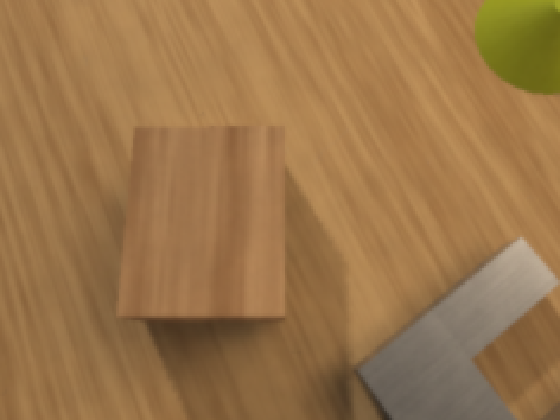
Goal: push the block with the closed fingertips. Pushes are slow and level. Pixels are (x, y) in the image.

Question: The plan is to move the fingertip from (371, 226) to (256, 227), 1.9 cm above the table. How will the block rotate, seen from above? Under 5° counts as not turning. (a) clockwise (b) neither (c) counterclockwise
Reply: b
